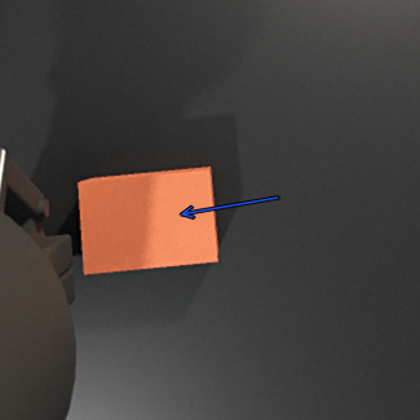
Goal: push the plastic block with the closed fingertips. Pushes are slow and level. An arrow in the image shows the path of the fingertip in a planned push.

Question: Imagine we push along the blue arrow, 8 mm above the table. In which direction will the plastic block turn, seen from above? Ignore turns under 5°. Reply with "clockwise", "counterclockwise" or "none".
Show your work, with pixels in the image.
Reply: The push goes from (277, 197) to (182, 214).
In the image, it goes mostly left.
The center of mass is at (151, 217).
The push's line passes through the center of mass.
Pushing left, through the center of mass, slides it with almost no turn.
Answer: none
